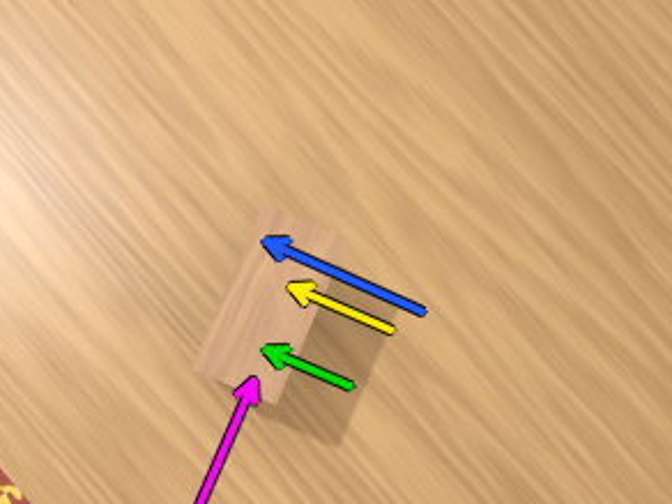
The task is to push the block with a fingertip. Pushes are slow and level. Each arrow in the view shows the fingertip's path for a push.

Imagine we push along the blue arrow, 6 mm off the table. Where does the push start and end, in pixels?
From [422, 311] to [267, 241]

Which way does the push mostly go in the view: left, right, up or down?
left

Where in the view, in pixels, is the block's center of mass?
[269, 310]

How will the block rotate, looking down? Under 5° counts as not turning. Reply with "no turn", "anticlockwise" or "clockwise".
anticlockwise
